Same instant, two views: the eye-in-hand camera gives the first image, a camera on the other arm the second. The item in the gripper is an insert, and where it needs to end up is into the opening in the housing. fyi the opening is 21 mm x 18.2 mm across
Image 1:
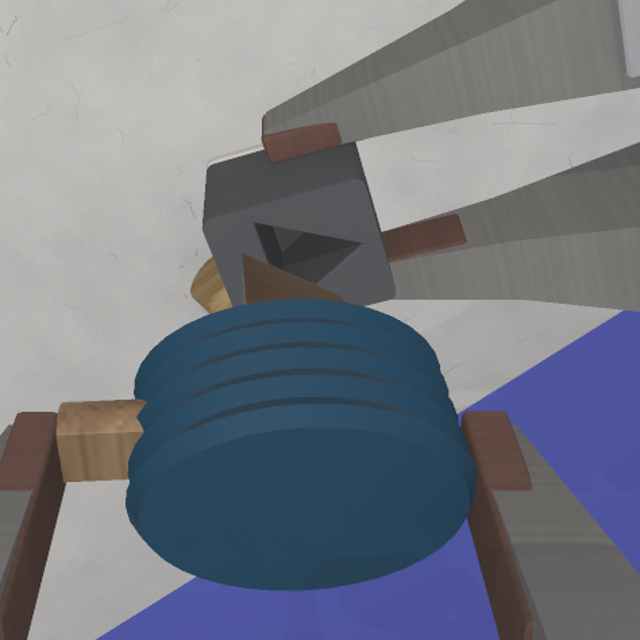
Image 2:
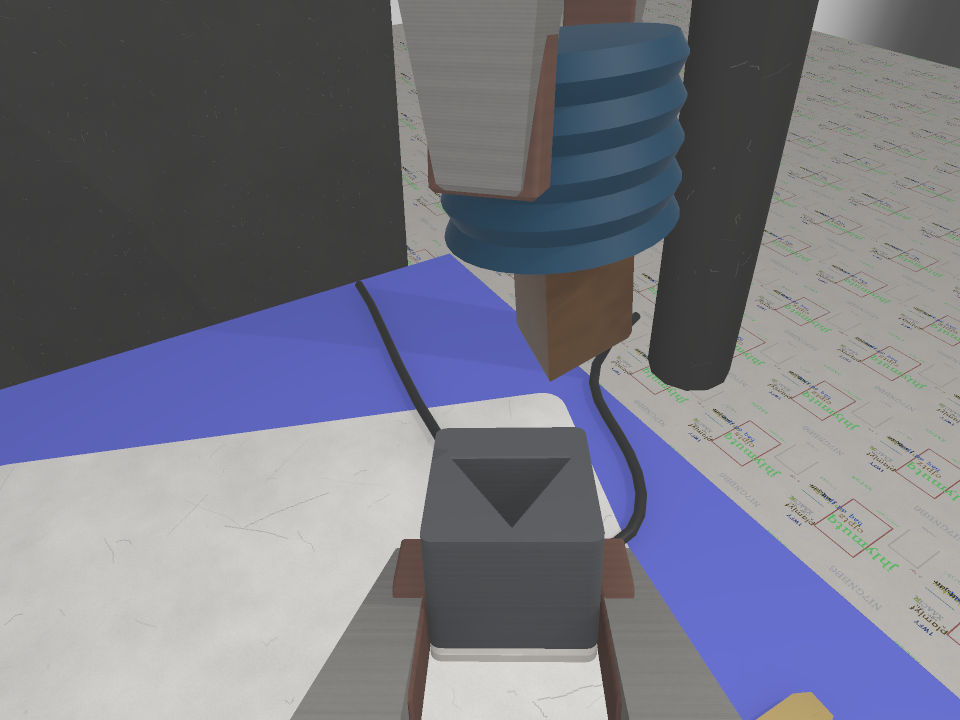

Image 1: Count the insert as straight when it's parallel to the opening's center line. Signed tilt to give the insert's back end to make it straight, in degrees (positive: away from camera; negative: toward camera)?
-2°

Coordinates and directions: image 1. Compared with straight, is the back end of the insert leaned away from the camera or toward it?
Away from the camera

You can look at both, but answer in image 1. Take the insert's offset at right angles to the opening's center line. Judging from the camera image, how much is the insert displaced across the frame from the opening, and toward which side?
4.9 mm toward the left

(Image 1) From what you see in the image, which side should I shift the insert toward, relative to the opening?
The right

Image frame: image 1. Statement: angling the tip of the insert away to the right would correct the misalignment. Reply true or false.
true

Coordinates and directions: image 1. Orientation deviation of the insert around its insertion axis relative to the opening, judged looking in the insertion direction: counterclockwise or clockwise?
clockwise

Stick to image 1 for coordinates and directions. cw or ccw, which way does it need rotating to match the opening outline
ccw

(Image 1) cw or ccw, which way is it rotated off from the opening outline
cw

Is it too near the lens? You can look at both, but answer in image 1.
Yes

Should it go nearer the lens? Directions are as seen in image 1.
No

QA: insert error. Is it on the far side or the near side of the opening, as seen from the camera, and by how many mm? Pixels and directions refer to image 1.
Near side, 7.9 mm
